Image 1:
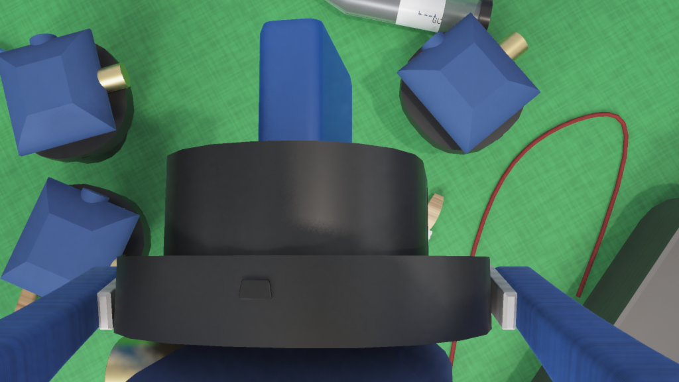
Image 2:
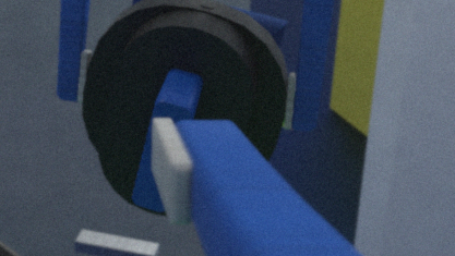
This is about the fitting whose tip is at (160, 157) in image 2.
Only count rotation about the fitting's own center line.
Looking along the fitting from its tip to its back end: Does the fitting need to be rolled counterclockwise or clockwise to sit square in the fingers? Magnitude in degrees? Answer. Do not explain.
counterclockwise, 10°
